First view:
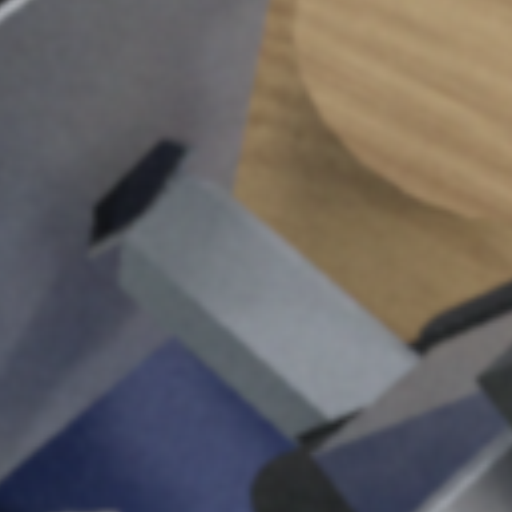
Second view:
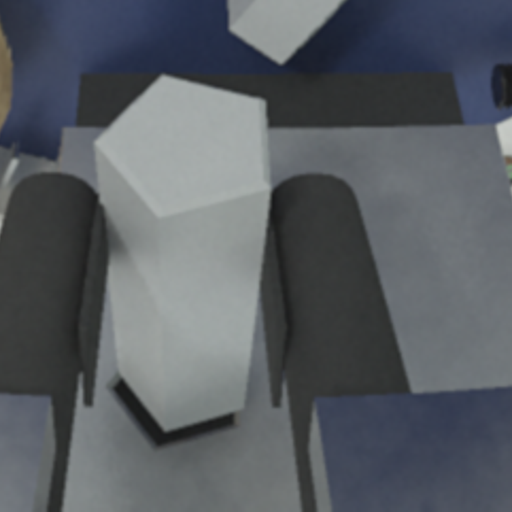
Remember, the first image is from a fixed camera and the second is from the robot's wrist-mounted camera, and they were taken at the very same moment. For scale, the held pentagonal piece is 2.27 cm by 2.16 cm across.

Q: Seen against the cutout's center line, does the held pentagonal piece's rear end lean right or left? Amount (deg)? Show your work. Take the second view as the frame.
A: Tip at (187, 375)
50 mm back along its center line: (189, 219)
If it were straight, that would be at (189, 219)
The difference has a component of 0.0 px left
At about 7.32 px/mm, that's 0.0 / 7.32 = 0.0 mm
Its rear end leans asin(0.0 / 50) = 0° that way
So: 0°
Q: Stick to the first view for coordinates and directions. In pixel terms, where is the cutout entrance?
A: (139, 194)
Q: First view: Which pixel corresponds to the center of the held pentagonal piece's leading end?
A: (161, 223)
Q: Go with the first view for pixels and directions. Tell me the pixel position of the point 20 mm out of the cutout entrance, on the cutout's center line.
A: (230, 274)
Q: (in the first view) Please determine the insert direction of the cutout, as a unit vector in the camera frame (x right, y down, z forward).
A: [-0.68, -0.61, 0.40]
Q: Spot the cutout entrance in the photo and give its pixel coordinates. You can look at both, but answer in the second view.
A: (179, 387)
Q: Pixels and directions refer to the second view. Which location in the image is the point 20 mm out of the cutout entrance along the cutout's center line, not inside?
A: (179, 337)
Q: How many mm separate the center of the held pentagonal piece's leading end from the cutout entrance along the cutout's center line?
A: 6.3 mm
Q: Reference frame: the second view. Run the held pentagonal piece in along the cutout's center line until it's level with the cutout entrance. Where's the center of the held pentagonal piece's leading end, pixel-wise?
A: (187, 389)
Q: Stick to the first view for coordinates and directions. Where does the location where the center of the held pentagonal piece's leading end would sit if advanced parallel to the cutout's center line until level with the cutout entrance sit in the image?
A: (133, 198)
